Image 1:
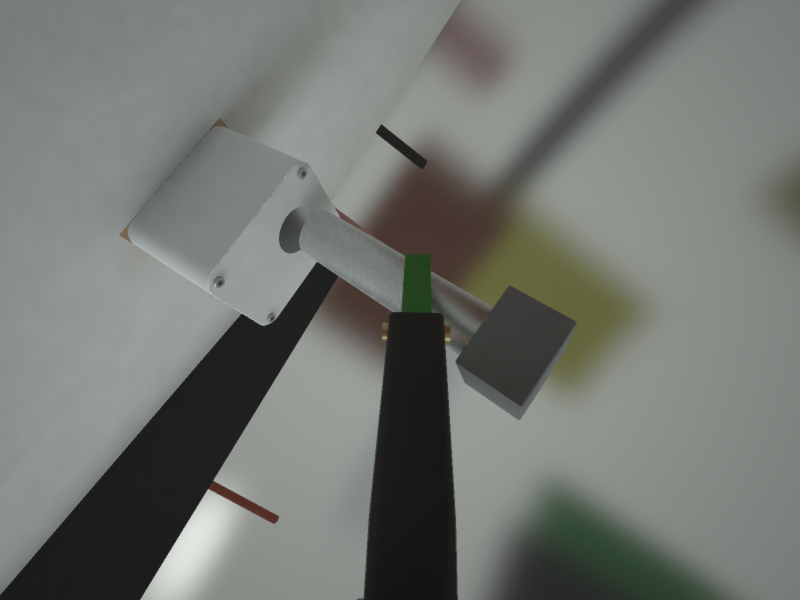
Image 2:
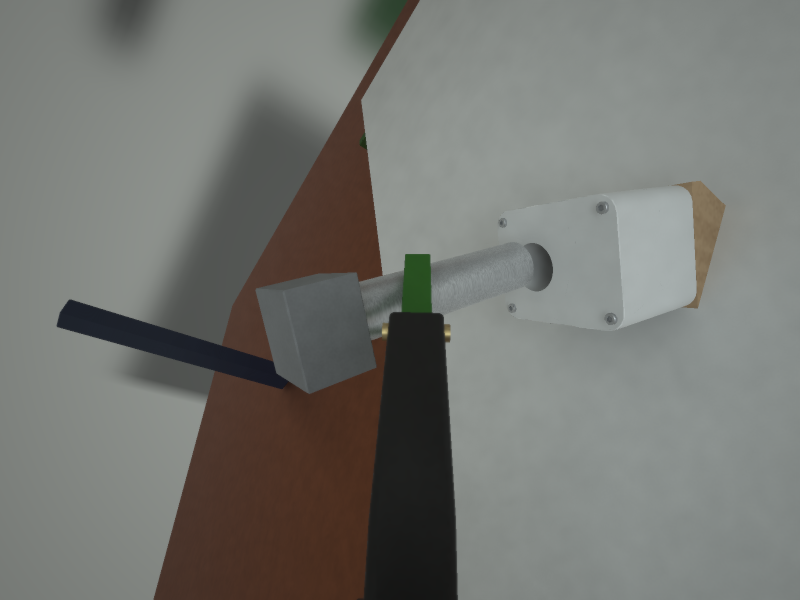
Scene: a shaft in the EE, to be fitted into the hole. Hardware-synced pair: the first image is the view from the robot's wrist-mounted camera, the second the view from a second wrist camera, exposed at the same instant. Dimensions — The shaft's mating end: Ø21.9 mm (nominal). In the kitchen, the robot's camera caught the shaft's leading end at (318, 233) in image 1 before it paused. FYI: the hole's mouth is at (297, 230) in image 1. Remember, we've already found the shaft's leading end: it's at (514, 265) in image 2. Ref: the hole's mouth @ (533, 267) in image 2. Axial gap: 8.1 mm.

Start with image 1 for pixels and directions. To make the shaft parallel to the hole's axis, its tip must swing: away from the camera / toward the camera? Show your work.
If it were straight, the shaft would be seen about 56° from end-on
It's seen about 52° from end-on
Its tail end leans 56 - 52 = 4° toward the camera, so its tip points away from the camera
Final answer: toward

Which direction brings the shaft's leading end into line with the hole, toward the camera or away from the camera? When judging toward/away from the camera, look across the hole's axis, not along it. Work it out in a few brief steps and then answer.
Image 1: tip at (318, 233), hole at (297, 230)
Image 2: tip at (514, 265), hole at (533, 267)
Let g be the gap along the axis, d the offset away from image 1's camera, and s the offset downward in image 1
s ≈ -2.8 mm
In image 1 it looks 8.4 mm out along the axis: 0.81 g + 0.59 d + 0.01 s = 8.4
In image 2 it looks -2.8 mm across the axis (down is positive): -0.99 d - 0.13 s = -2.8
Solving: g = 8.1 mm, d = 3.2 mm
Final answer: toward

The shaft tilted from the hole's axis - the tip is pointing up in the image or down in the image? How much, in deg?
up, 4°
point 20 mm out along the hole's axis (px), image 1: (332, 247)
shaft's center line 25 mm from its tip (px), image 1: (358, 258)
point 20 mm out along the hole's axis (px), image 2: (500, 274)
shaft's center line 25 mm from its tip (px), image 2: (475, 277)
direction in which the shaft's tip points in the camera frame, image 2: [0.82, -0.25, 0.52]
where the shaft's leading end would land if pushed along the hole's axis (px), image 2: (527, 262)
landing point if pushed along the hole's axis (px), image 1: (304, 226)

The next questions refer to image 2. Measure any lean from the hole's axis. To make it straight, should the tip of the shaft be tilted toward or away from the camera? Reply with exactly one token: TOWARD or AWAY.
TOWARD
